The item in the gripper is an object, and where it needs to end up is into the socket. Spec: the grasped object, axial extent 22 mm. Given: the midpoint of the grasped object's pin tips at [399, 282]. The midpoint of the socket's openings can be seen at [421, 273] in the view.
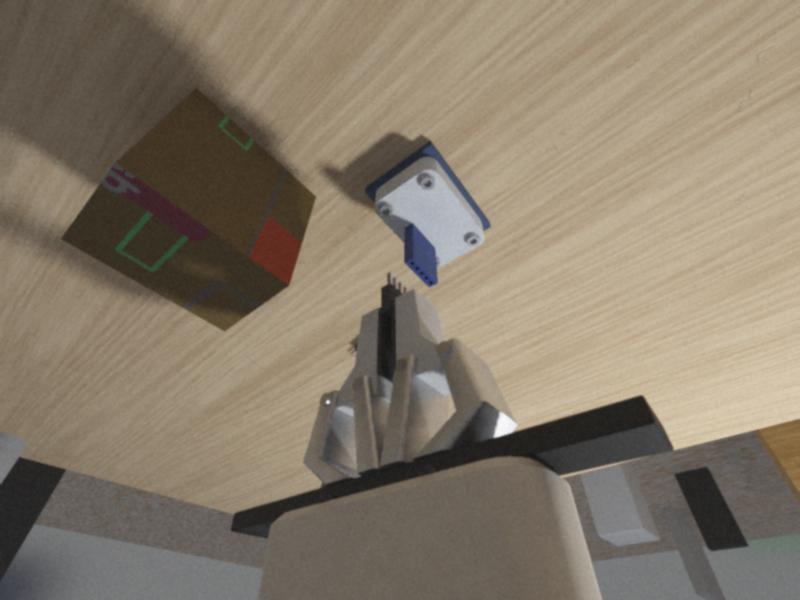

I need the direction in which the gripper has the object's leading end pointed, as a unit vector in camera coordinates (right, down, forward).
[-0.03, -0.72, 0.69]
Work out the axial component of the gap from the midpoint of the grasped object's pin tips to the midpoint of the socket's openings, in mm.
7.9 mm
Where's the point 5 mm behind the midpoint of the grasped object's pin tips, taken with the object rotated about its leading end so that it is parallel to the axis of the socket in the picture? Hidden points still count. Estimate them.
[399, 291]
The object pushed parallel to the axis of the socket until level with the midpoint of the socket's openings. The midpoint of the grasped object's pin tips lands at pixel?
[399, 270]
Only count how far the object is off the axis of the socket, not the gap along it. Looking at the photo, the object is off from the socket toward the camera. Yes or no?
Yes
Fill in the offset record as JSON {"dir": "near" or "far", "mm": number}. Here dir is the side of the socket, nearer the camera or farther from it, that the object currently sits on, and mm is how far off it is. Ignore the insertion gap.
{"dir": "near", "mm": 2.0}
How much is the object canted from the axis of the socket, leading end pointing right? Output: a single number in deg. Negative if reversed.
-3
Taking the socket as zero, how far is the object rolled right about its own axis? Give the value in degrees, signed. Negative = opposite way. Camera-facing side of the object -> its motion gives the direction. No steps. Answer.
0
